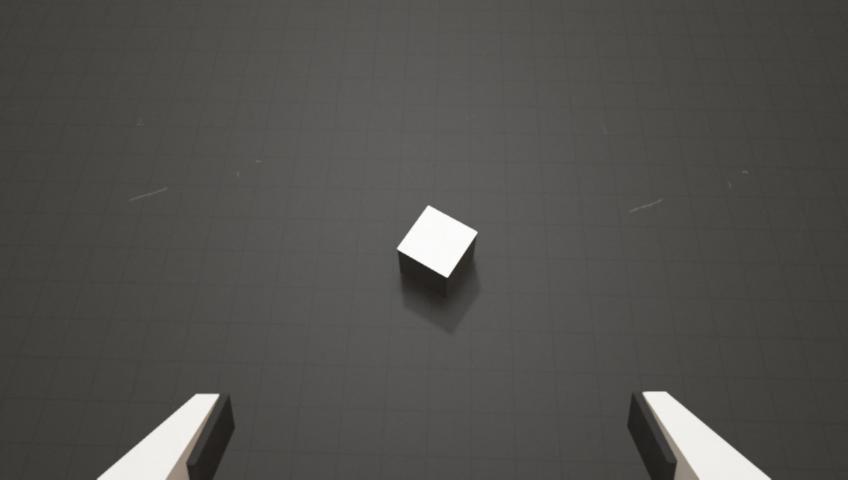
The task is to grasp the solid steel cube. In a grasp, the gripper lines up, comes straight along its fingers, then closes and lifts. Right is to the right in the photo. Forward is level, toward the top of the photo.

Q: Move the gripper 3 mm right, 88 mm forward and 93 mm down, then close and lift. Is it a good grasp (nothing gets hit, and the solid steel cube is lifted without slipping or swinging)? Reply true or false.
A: true

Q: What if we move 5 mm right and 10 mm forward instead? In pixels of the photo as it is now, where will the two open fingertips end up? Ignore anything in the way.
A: (255, 373) and (640, 371)

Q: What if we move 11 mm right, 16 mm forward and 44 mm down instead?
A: (308, 389) and (615, 388)

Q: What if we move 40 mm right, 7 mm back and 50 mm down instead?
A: (395, 463) and (711, 462)
